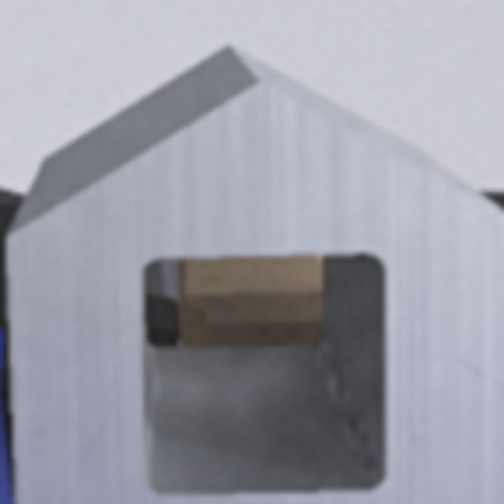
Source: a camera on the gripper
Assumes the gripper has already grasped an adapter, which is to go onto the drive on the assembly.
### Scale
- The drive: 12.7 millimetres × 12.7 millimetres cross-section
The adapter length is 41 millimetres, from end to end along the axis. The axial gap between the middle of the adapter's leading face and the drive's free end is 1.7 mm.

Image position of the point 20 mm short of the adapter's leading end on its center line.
[245, 307]
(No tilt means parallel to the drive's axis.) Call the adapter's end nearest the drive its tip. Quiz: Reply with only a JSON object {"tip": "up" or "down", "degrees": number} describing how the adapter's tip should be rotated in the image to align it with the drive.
{"tip": "down", "degrees": 3}
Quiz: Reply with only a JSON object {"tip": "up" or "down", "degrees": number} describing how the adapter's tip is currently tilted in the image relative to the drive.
{"tip": "up", "degrees": 3}
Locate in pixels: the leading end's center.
[232, 259]
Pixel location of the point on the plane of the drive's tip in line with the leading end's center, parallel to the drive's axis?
[231, 257]
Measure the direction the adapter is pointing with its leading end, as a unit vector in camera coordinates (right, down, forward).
[0.04, -0.20, 0.98]
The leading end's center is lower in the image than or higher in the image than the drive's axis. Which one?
Higher
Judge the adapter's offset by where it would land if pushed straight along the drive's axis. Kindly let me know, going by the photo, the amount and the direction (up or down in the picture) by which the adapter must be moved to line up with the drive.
Down, 9.2 mm
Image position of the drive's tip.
[265, 379]
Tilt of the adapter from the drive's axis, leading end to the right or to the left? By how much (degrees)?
1° left
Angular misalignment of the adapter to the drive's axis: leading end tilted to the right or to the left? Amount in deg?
1° left
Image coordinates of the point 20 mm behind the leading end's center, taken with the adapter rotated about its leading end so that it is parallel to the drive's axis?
[238, 292]
